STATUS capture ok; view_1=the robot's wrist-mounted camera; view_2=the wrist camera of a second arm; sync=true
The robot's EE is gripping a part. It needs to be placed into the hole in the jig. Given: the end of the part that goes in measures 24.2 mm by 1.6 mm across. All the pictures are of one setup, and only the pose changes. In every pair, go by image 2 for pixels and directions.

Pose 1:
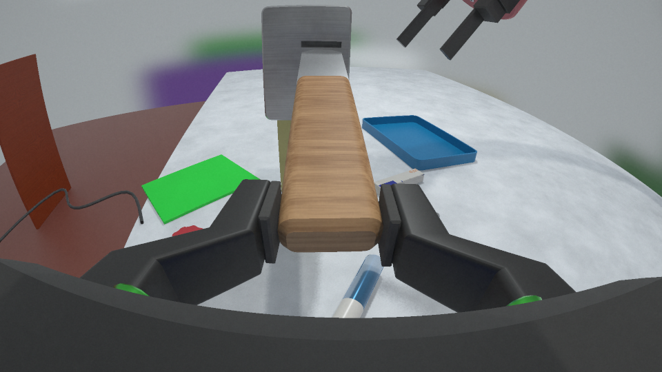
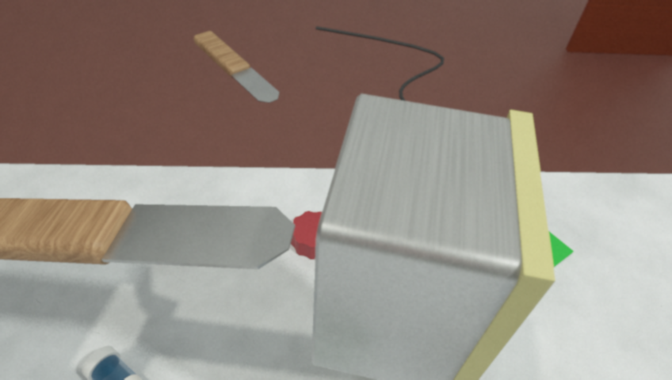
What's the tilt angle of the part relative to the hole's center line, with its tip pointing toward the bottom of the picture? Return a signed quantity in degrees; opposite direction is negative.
-9.3
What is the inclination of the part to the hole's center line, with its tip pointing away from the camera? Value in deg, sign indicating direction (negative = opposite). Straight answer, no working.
-7.0
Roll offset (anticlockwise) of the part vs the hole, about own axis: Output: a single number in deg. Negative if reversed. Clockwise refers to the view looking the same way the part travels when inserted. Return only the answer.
0.0
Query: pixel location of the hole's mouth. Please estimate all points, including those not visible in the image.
(328, 236)
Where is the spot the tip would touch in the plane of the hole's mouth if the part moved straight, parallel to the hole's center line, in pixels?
(327, 244)
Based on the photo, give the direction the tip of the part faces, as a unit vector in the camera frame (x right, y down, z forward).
[0.98, 0.01, -0.20]
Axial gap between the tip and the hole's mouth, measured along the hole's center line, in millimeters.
11.5 mm

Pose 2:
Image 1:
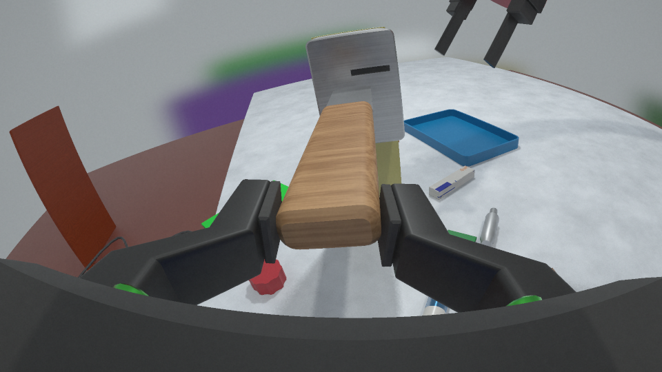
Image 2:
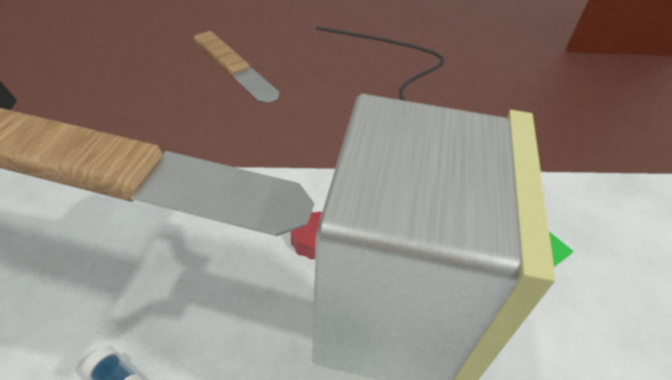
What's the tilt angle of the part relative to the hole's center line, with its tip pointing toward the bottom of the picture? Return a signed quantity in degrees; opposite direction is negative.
2.7
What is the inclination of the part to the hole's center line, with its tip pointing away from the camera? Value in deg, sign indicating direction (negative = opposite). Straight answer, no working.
-1.7
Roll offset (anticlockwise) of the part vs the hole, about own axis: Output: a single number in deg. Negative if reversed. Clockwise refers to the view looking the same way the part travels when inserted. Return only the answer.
-0.1
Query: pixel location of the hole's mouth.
(328, 236)
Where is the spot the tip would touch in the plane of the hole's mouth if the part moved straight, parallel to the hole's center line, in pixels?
(336, 219)
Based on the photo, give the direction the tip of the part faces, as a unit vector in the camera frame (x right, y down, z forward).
[0.96, 0.23, -0.13]
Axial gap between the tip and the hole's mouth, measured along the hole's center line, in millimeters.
9.0 mm

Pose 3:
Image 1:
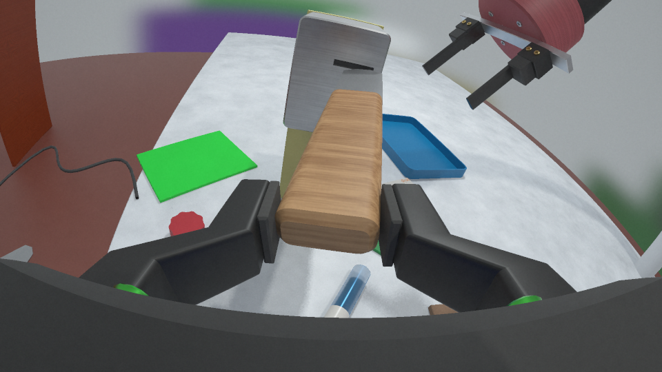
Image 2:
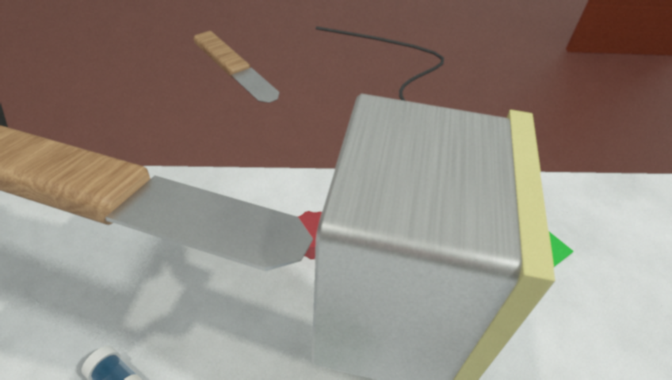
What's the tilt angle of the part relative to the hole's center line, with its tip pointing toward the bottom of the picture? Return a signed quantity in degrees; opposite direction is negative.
5.0
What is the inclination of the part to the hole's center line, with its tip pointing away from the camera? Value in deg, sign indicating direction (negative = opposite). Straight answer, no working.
-4.9
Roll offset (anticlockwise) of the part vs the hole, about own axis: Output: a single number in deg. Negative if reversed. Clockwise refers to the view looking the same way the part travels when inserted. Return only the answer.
10.4
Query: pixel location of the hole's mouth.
(328, 236)
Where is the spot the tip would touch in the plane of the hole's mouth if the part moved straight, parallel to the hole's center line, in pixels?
(323, 253)
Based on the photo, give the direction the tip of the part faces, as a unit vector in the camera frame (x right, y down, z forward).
[0.95, 0.26, -0.20]
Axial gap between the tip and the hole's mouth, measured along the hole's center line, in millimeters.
5.1 mm

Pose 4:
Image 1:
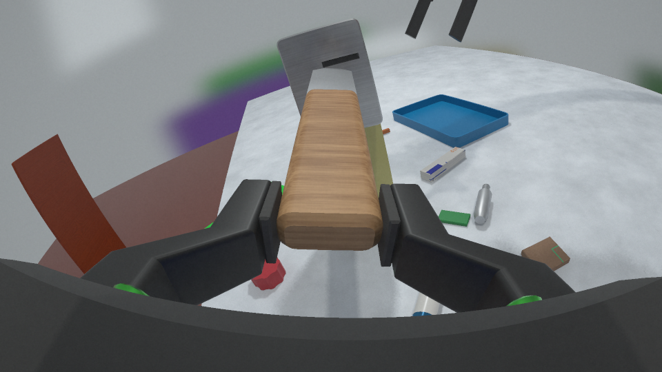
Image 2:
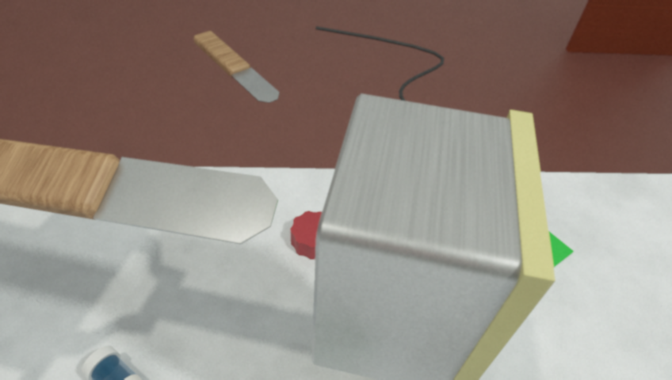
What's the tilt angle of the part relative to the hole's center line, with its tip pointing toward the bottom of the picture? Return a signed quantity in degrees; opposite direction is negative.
-2.4
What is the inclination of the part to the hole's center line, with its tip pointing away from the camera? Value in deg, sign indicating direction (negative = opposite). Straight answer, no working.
-5.2
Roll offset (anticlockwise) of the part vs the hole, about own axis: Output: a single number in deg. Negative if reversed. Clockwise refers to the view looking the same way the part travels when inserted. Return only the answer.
-17.2
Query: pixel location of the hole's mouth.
(328, 236)
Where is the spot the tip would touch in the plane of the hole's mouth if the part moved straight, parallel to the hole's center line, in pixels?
(332, 224)
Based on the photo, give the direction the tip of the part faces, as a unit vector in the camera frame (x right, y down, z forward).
[0.97, 0.14, -0.19]
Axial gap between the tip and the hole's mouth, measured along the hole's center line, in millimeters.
19.4 mm

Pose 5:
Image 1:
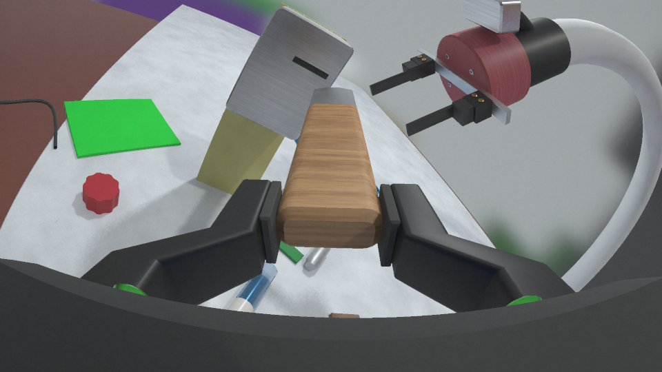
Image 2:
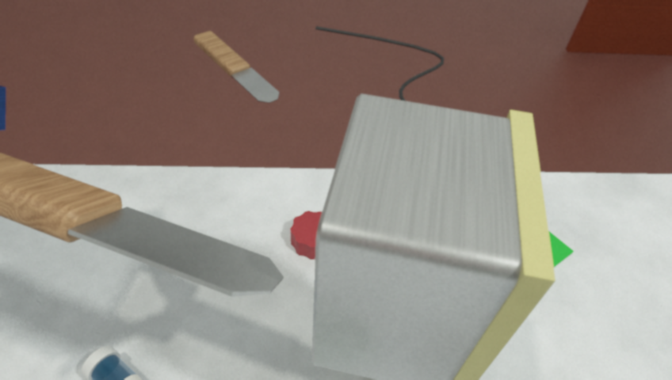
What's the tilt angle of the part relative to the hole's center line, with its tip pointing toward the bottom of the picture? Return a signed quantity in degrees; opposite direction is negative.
7.4
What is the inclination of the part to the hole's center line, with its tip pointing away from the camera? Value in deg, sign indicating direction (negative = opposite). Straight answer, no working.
-4.3
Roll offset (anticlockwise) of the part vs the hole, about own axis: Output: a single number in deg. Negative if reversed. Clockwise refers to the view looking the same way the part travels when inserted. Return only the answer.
30.8
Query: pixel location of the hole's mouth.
(328, 236)
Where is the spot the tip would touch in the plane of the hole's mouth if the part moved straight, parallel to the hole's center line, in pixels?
(313, 292)
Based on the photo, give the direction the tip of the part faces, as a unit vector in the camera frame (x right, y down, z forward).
[0.94, 0.30, -0.19]
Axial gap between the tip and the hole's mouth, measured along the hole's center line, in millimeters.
10.8 mm
